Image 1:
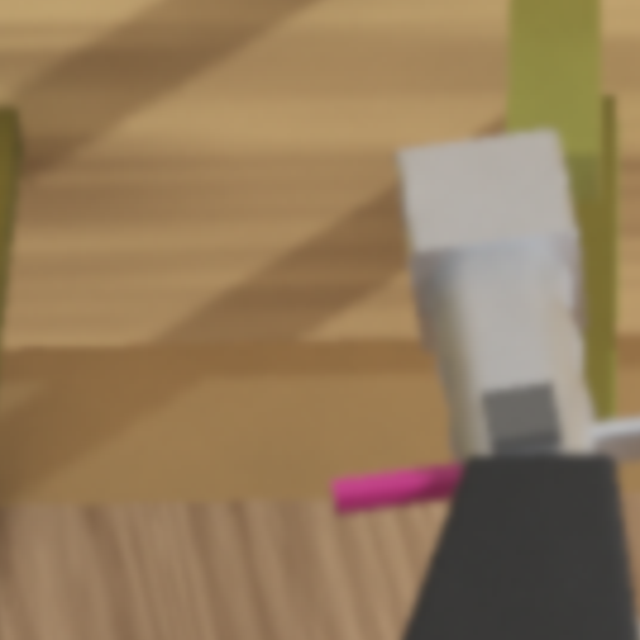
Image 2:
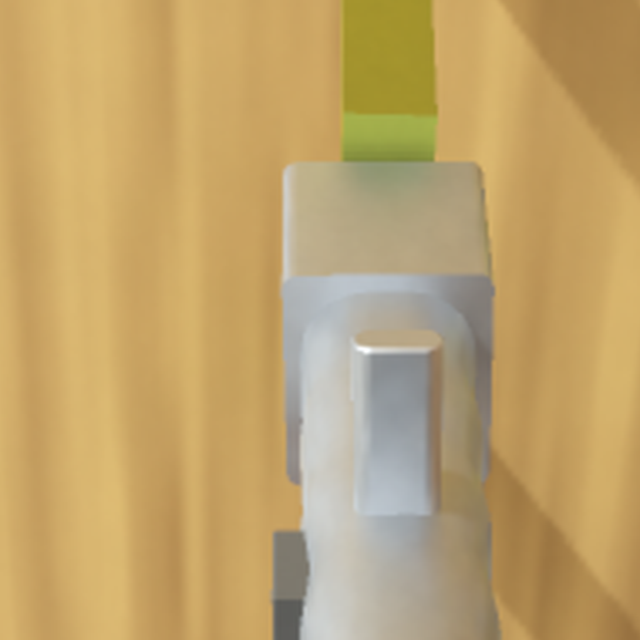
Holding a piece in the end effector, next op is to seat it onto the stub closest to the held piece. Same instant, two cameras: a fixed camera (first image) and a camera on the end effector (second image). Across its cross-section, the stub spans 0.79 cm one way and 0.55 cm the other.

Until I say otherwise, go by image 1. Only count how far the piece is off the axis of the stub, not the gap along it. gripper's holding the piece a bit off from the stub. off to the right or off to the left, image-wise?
to the left
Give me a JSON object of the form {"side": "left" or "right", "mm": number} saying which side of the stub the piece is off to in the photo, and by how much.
{"side": "left", "mm": 6}
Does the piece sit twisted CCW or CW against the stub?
It sits twisted 2° CCW.
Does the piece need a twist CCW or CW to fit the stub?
It needs a 2° twist CW.
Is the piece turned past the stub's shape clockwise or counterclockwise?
counterclockwise
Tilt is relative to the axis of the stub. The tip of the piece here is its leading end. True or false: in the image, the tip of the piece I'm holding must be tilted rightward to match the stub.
True
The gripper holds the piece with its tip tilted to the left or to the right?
The tip is tilted to the left.
